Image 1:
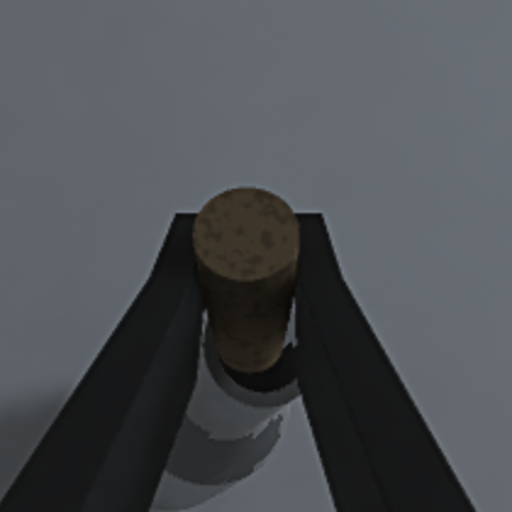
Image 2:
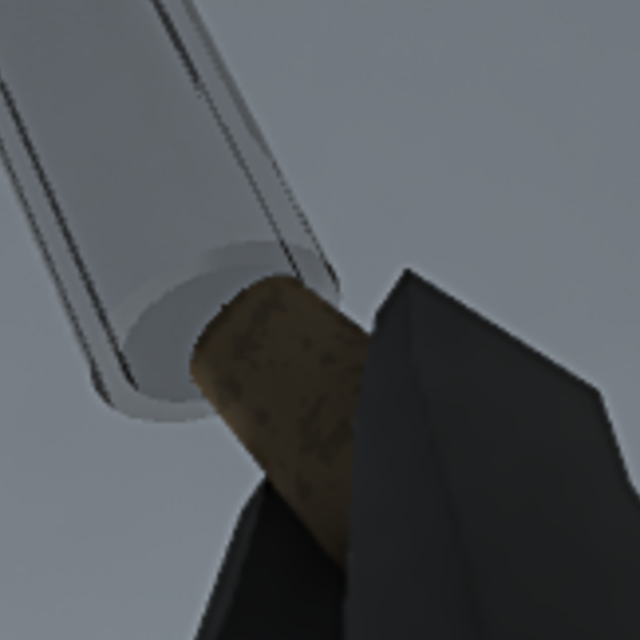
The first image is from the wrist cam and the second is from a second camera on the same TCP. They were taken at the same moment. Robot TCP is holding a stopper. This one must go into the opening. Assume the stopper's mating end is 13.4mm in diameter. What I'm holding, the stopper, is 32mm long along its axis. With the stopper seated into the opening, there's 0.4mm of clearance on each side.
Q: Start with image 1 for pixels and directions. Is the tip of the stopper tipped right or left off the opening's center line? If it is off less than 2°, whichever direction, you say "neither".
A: Right

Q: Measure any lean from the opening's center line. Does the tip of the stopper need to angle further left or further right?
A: Further left

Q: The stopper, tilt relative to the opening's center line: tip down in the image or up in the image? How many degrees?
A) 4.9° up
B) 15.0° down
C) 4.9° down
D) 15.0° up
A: B

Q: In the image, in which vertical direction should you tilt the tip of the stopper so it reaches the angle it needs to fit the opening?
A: Up
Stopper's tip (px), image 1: [250, 341]
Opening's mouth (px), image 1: [262, 345]
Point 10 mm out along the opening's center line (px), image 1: [275, 332]
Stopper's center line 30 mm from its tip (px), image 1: [246, 241]
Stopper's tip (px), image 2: [247, 332]
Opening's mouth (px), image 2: [217, 335]
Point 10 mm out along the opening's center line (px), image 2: [268, 443]
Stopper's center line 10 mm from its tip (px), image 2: [341, 424]
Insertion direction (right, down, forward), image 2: [-0.40, -0.75, 0.53]
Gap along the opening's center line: 1.8 mm
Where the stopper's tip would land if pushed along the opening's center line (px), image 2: [238, 314]
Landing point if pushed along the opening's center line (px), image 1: [248, 343]
